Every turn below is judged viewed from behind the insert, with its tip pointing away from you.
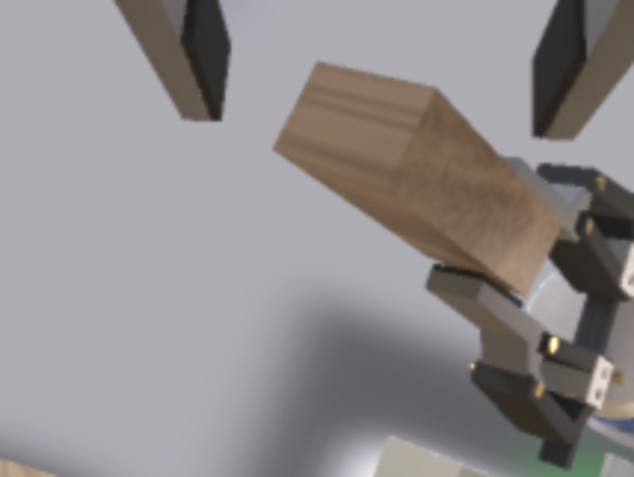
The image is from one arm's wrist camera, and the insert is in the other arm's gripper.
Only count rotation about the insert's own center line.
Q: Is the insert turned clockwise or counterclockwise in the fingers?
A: Counterclockwise
